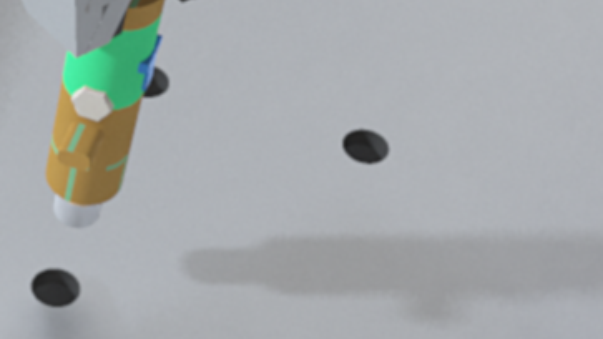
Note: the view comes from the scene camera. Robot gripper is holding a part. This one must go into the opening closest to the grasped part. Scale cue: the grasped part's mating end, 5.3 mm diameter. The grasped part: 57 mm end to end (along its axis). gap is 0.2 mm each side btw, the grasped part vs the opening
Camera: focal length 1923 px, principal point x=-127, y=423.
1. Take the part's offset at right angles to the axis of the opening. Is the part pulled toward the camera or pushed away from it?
pushed
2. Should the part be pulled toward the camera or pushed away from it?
pulled
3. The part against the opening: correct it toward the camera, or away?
toward the camera
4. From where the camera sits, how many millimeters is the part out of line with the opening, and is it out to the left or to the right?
0.9 mm, to the right
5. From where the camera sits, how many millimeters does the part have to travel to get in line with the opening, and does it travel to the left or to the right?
0.9 mm, to the left
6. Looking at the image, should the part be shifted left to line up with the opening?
Yes
